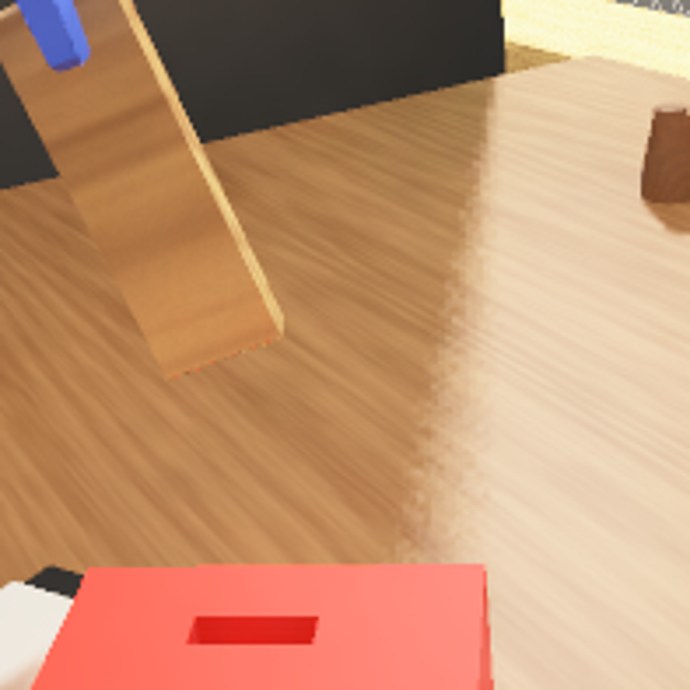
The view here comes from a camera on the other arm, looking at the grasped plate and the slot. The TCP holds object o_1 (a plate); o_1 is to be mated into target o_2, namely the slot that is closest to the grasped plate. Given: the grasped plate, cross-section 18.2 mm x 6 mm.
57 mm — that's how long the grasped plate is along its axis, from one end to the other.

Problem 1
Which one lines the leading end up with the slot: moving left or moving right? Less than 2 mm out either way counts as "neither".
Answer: neither
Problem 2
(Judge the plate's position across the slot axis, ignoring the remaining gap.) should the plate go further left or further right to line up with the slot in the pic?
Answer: further left
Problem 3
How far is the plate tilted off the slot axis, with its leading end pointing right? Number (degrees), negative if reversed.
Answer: 18
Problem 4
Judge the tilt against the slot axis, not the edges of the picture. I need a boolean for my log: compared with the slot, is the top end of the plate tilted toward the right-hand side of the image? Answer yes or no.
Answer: no
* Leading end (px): (226,349)
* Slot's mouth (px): (252,629)
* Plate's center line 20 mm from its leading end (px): (167,232)
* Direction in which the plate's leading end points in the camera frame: [0.41, 0.83, 0.37]
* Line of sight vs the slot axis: 57°
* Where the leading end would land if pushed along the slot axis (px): (262,629)
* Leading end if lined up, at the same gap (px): (216,350)
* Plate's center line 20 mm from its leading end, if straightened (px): (209,219)
